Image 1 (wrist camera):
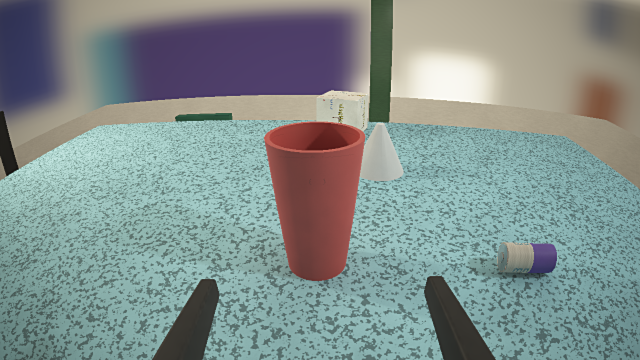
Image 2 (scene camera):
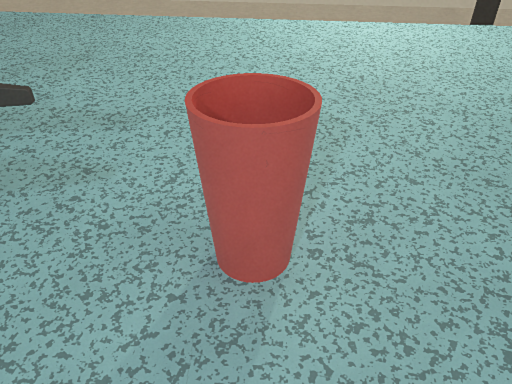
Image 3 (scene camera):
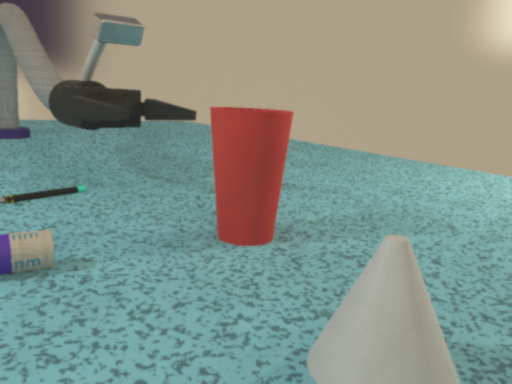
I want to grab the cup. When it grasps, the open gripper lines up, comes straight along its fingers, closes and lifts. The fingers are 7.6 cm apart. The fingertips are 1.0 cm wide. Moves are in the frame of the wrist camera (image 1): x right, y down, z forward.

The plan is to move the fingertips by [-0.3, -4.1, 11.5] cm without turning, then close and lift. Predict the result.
It's held firmly, and lifts cleanly.

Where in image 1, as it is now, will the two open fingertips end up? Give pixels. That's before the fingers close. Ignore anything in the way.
[262, 177] and [371, 176]

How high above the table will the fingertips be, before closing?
8.4 cm
